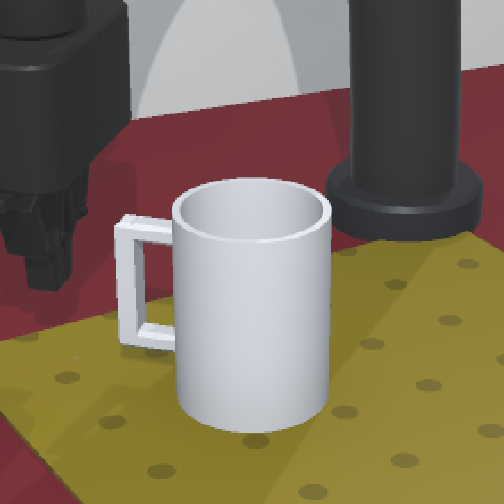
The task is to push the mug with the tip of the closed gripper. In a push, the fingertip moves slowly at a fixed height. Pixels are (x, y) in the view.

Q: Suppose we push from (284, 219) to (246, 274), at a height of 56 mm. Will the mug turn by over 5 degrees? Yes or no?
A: No

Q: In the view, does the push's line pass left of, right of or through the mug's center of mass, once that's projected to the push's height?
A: Through it

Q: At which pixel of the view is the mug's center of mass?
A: (238, 312)

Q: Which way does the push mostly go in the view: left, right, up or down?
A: down
